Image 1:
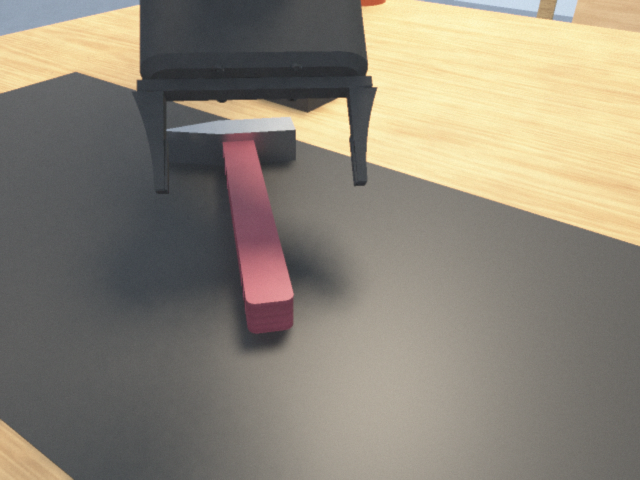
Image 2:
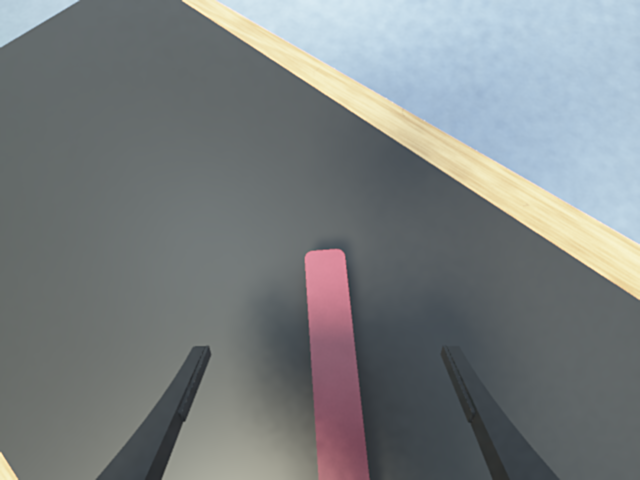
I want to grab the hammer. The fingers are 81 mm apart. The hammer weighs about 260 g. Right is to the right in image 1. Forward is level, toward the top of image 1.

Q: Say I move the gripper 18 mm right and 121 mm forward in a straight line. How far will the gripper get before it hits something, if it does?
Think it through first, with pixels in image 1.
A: Path of the gripper's tip: (263, 188) to (308, 93)
Height above the table: 42 mm to 42 mm
Nothing is in the way.
Answer: All the way
